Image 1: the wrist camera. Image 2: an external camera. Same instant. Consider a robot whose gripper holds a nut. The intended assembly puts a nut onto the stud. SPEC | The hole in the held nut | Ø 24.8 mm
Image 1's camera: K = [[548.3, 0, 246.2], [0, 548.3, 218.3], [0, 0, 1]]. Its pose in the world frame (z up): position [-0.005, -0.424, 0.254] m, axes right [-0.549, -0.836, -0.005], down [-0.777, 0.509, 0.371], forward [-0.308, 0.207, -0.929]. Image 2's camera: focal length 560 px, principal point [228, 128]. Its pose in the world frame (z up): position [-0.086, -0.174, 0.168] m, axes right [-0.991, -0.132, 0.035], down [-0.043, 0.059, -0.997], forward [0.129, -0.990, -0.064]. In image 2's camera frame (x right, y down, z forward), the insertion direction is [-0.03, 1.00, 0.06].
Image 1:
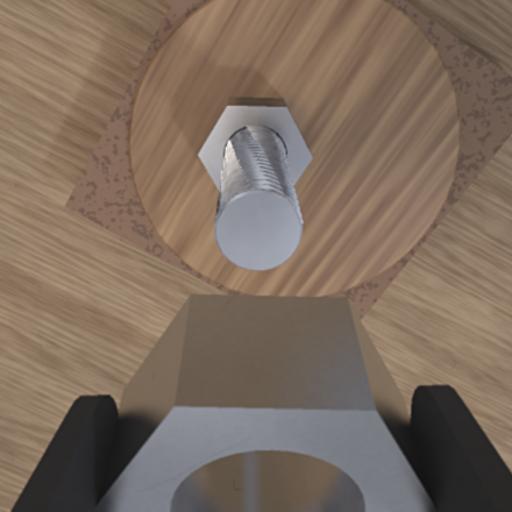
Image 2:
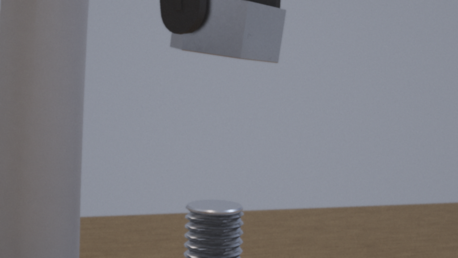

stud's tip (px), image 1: [258, 232]
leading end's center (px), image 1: [263, 391]
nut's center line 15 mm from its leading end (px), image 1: [266, 476]
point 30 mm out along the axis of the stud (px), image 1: [260, 289]
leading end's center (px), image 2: [222, 55]
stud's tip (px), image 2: [214, 204]
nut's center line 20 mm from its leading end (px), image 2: [229, 3]
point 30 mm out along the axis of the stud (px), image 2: [217, 130]
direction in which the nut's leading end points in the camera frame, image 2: [-0.14, 0.98, 0.15]
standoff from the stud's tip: 60.0 mm
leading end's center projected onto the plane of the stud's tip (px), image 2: [217, 205]
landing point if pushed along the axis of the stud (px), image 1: [258, 238]

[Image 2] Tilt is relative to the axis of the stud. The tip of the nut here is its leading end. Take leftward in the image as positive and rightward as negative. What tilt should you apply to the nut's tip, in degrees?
-5.9°

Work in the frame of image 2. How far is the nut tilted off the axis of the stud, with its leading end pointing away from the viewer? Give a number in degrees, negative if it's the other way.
+5.1

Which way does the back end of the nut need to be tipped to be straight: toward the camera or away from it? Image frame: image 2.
The back end needs to be tipped away from the camera.

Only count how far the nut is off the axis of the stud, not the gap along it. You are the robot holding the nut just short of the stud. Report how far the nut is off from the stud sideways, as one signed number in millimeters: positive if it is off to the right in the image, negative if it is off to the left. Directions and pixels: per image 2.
+1.2 mm

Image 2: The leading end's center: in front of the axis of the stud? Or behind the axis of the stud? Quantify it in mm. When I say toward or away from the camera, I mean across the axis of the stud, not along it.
in front, 1.2 mm

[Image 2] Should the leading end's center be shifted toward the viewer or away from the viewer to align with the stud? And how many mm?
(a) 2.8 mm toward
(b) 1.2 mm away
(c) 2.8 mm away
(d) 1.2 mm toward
b

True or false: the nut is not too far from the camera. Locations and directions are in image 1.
False

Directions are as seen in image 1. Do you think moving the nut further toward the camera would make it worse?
No

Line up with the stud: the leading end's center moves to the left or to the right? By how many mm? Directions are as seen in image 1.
right, 0.1 mm
